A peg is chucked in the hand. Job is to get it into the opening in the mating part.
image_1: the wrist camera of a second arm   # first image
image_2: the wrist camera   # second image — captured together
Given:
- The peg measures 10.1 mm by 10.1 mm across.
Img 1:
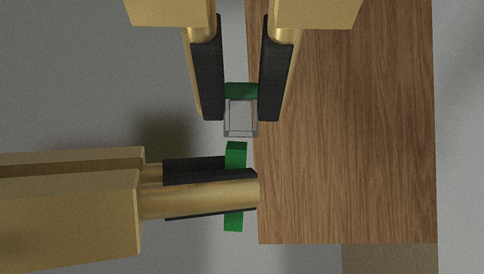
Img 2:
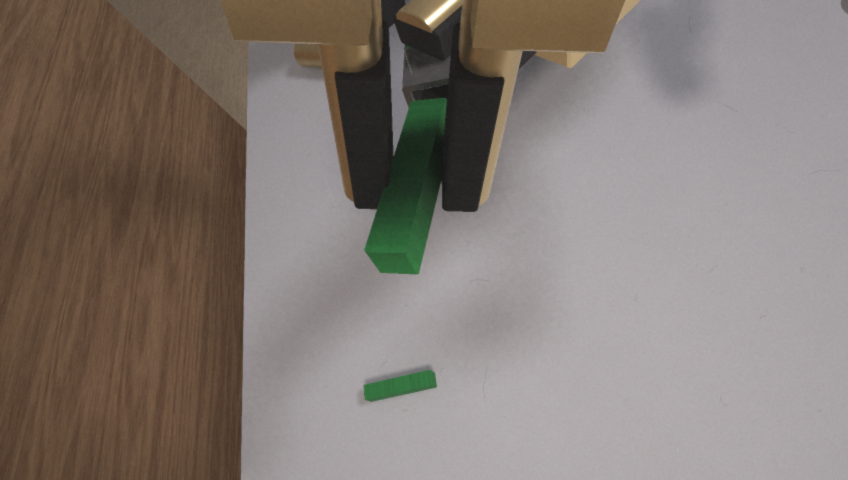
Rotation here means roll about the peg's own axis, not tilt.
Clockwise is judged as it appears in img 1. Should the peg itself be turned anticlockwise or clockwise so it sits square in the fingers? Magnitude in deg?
anticlockwise, 18.5°
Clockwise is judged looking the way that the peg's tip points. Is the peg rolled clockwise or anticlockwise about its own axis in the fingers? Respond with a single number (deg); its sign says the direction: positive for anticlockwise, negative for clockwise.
18.5
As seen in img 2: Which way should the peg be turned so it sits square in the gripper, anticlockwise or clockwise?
clockwise
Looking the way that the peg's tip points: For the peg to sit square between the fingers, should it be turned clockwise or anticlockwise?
clockwise
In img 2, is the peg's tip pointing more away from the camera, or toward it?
away
